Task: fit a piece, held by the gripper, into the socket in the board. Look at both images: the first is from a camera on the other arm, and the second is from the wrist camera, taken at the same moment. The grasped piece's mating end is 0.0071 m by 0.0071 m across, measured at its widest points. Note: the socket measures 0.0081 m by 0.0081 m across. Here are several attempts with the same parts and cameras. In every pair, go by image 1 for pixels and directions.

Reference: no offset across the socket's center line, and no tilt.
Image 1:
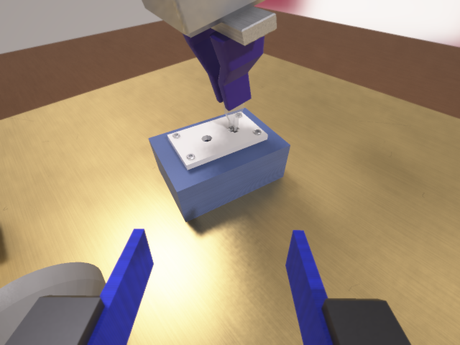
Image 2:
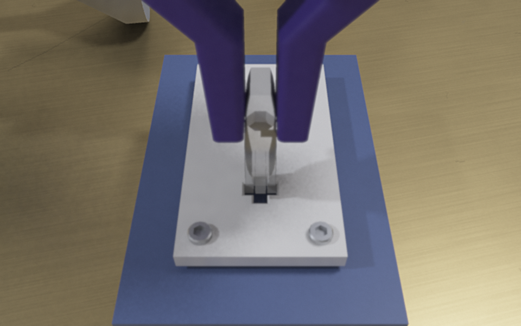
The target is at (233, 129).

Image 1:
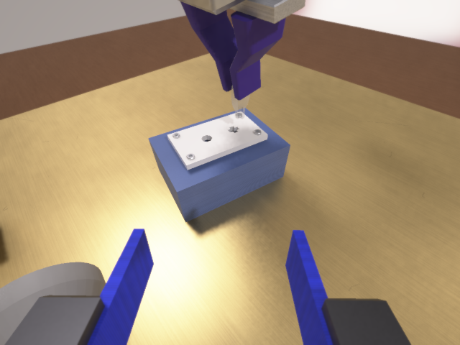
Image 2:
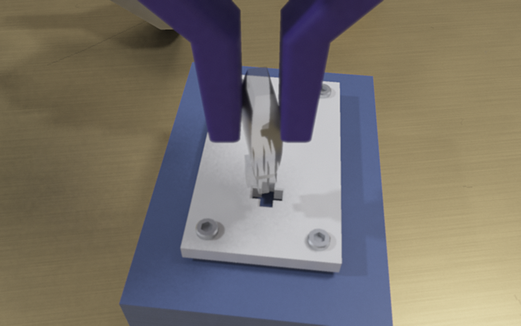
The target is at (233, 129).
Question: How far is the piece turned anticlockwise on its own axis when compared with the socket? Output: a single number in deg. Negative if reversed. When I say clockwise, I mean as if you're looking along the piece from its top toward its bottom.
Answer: 16.9

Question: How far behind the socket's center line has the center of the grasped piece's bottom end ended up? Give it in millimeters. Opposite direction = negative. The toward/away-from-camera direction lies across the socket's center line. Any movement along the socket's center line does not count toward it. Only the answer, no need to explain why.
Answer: 1.0

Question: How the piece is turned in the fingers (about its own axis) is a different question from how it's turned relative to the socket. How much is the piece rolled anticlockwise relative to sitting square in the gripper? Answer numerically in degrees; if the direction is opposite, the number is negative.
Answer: 11.3

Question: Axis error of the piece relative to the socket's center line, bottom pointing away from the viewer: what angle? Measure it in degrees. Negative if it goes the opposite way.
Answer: 0.1

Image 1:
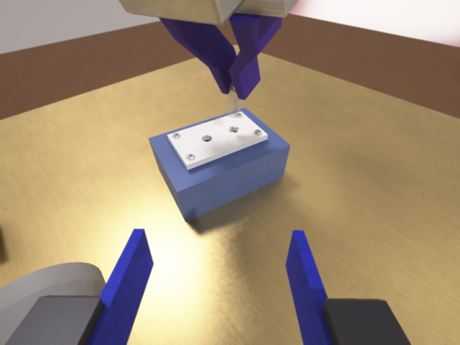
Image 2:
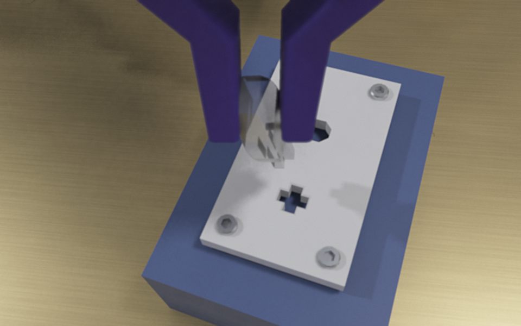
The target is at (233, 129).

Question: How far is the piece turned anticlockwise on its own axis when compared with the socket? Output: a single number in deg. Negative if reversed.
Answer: 14.2

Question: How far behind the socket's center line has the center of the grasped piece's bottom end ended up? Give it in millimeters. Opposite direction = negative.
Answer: -5.3

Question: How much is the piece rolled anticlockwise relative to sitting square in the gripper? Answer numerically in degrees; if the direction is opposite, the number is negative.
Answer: -4.5

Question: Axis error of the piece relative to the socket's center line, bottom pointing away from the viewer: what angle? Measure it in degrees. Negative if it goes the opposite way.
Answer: -1.3

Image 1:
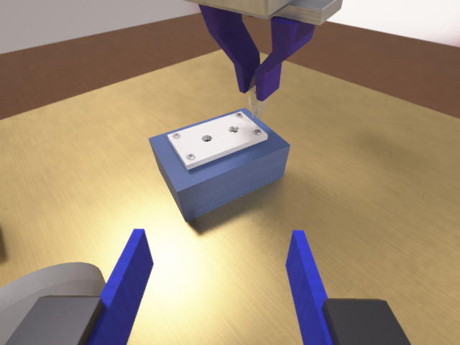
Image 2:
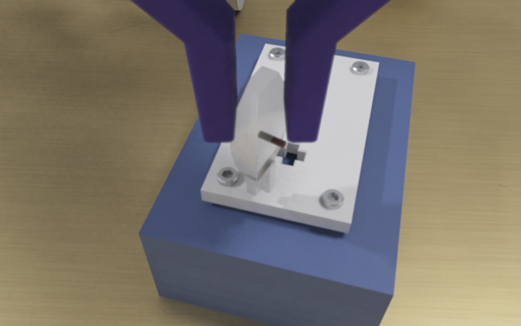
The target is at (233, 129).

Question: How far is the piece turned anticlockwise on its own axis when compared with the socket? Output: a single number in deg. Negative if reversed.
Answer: -15.6

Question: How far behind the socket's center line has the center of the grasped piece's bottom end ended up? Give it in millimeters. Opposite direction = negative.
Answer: 6.7

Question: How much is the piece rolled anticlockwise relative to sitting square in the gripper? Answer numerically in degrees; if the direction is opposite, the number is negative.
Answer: -30.6

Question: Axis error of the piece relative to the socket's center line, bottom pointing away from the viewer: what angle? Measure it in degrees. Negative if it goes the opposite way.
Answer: 0.0

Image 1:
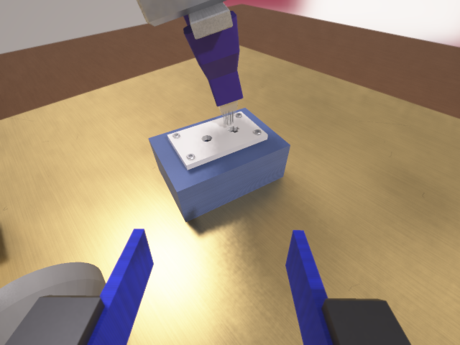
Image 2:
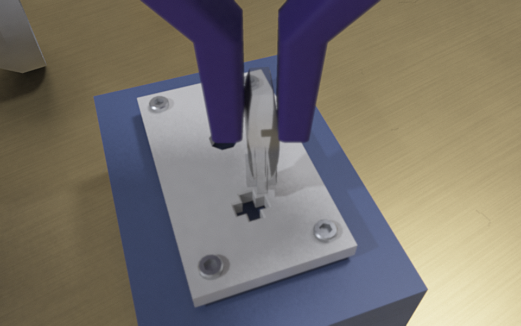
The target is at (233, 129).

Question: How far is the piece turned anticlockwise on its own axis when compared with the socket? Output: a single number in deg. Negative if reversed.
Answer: -14.6

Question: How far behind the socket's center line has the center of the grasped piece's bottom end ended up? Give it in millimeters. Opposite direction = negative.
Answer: 1.8

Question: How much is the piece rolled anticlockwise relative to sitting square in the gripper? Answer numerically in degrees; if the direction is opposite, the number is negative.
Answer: 4.8

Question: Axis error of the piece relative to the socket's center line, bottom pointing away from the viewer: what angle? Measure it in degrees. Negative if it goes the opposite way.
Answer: 0.0

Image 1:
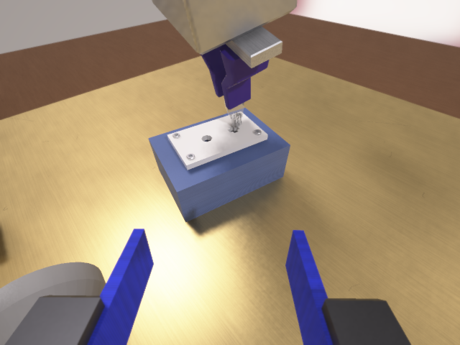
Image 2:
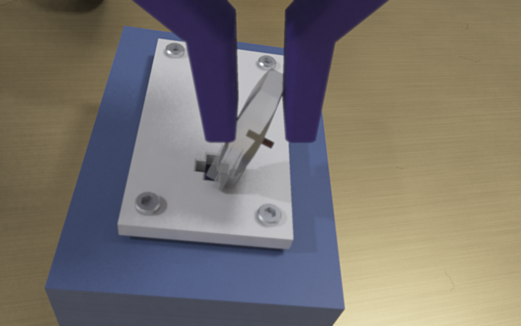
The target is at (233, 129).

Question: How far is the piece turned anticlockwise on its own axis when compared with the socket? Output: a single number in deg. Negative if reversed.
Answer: -16.8

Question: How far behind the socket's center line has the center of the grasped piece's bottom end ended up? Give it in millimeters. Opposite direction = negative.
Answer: 4.0

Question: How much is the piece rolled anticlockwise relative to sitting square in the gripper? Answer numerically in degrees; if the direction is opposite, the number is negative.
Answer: -16.5

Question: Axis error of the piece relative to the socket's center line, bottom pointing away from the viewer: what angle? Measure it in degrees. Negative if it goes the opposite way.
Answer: -10.7
